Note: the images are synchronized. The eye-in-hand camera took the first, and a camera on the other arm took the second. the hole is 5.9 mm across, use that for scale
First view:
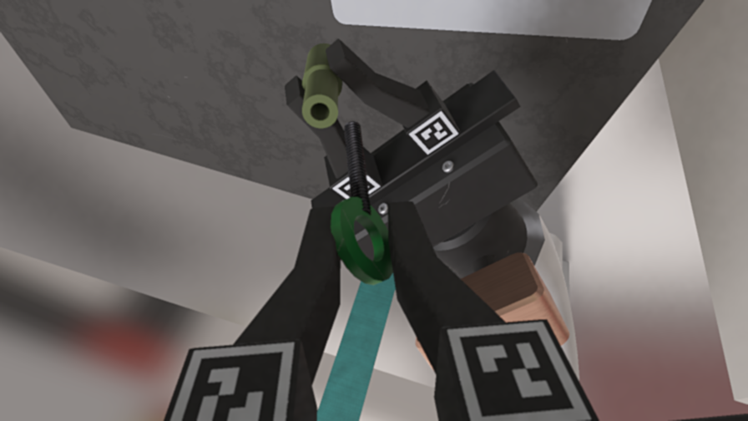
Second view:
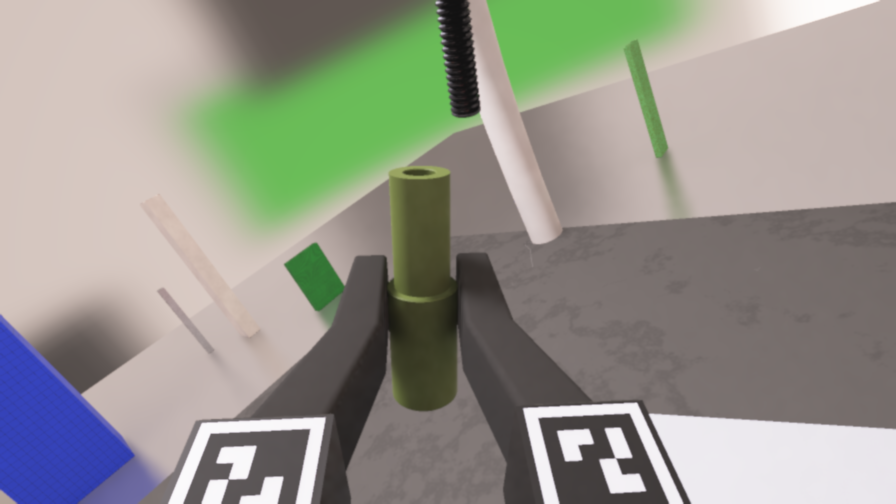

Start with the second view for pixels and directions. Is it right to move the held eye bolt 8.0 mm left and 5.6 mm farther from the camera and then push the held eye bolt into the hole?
Not yet. Tilt the held eye bolt's rear end 8° right and 16° farther from the camera, pivoting on its tip. Then make that move, and guide it straight in.
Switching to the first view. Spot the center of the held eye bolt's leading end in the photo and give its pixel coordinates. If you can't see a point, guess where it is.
(352, 126)
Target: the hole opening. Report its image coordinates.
(320, 111)
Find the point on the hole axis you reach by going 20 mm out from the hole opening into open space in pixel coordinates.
(317, 143)
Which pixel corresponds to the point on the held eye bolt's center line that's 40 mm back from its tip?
(365, 248)
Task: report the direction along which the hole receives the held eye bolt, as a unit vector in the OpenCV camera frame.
[-0.07, -0.63, 0.78]
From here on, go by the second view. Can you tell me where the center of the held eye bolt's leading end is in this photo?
(466, 112)
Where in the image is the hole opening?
(419, 172)
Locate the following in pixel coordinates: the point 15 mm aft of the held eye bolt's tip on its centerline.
(453, 10)
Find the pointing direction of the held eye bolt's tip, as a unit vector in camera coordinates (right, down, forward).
[0.14, 0.77, 0.62]
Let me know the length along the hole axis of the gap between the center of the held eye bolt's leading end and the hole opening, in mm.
10.9 mm
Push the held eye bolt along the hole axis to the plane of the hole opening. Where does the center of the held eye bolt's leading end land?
(465, 178)
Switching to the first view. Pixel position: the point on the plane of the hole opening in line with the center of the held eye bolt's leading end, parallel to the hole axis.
(351, 110)
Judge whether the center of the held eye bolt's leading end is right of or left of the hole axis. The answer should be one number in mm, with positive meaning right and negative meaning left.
9.7
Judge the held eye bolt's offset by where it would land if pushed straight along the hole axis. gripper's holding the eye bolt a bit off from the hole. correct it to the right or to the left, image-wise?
to the left
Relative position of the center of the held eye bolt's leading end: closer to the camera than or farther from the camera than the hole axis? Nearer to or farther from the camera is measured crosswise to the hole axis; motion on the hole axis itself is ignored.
closer
